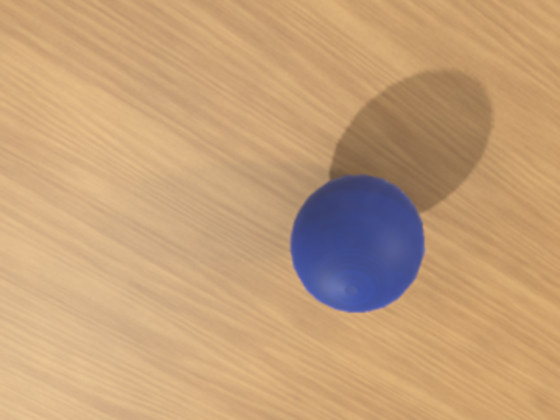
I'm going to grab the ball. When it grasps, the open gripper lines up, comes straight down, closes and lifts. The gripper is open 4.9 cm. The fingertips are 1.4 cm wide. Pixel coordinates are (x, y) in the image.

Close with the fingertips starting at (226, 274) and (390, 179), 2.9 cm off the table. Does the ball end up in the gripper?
No
